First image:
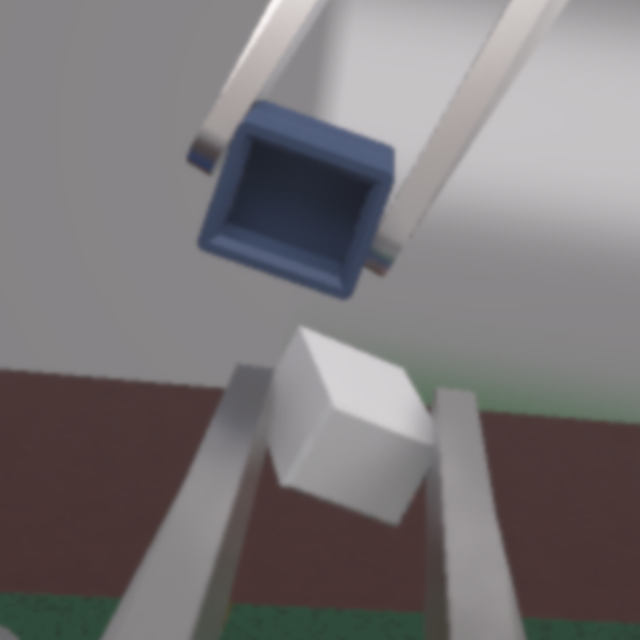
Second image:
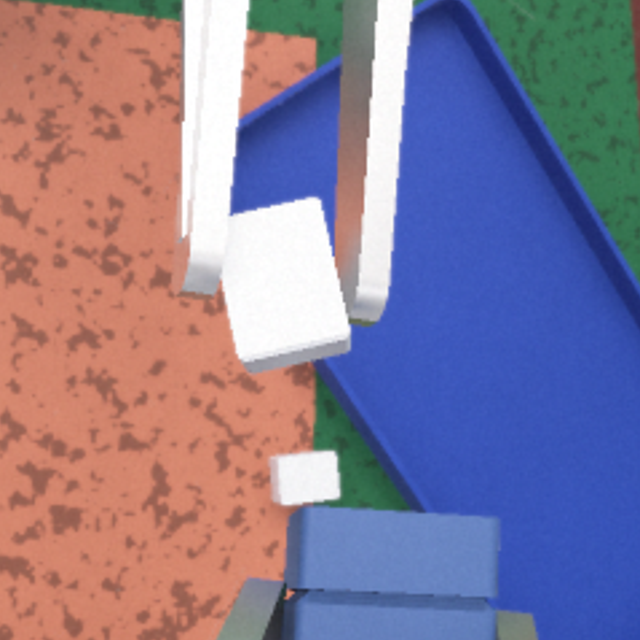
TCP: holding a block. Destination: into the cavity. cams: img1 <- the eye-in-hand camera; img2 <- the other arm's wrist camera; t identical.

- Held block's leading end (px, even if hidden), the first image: (329, 384)
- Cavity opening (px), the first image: (295, 212)
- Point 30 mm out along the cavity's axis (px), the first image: (274, 268)
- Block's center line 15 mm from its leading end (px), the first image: (353, 440)
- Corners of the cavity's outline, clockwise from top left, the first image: (251, 143), (372, 186), (338, 279), (218, 237)
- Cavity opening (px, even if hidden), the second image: (389, 517)
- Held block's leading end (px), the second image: (298, 357)
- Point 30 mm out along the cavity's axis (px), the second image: (399, 298)
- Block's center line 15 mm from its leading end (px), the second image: (276, 259)
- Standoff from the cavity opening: 23.8 mm
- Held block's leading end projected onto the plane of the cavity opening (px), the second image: (287, 520)
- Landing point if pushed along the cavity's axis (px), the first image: (338, 325)
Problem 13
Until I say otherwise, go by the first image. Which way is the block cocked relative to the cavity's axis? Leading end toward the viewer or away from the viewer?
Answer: Toward
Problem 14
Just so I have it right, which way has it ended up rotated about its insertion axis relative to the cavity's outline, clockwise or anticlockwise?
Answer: Clockwise
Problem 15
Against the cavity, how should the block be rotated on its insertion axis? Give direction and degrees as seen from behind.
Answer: Anticlockwise 9.2°
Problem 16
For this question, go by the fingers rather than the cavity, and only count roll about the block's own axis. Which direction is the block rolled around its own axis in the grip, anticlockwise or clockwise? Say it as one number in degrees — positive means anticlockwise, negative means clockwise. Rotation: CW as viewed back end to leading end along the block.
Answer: -22.7
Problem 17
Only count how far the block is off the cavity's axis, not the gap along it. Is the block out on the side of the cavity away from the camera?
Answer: Yes
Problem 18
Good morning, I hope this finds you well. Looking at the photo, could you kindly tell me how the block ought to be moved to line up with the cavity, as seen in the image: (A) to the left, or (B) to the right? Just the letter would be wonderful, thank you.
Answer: A
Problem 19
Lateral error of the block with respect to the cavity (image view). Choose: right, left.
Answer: Right
